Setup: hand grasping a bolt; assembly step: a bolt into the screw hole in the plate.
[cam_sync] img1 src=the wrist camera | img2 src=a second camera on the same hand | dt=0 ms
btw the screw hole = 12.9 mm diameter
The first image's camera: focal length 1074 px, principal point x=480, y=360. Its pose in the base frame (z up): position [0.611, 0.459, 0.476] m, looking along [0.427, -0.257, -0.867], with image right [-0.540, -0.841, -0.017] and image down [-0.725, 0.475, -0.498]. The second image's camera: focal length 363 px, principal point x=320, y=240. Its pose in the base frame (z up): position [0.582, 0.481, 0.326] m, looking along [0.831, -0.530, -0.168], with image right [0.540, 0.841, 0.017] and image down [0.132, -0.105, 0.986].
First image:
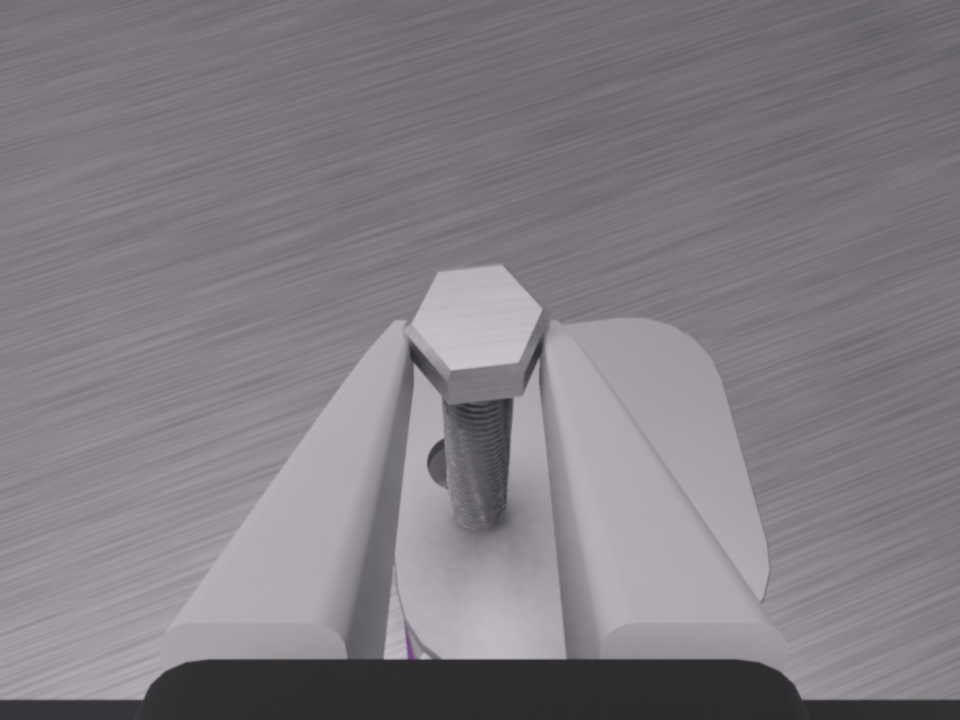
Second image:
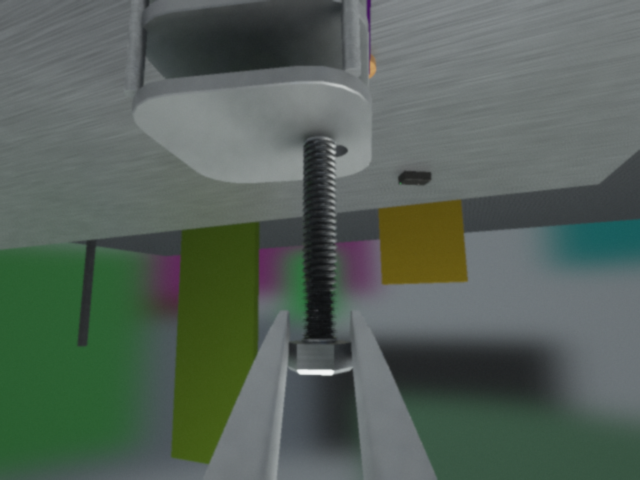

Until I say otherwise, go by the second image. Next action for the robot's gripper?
Shift the bolt 4.2 mm right and 10.2 mm away from the camera. Then guide it straight in.
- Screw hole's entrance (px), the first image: x=457, y=462
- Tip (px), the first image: x=478, y=504
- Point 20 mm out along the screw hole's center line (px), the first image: x=453, y=419
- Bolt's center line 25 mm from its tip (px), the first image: x=477, y=456
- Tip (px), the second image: x=319, y=143
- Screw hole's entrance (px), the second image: x=331, y=151
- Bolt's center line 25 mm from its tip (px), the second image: x=319, y=211
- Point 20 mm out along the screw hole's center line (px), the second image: x=332, y=202
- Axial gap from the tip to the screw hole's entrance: 1.2 mm
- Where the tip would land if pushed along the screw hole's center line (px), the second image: x=319, y=139
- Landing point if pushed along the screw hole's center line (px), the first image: x=478, y=506

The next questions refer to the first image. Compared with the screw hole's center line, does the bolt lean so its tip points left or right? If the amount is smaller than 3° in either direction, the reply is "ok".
ok
